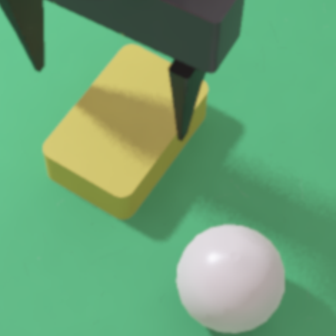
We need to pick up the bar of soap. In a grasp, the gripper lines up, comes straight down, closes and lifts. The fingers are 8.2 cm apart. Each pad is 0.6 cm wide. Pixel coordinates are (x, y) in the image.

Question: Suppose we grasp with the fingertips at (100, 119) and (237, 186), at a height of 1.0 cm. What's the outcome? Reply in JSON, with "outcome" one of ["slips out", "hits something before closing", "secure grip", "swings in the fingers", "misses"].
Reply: {"outcome": "hits something before closing"}
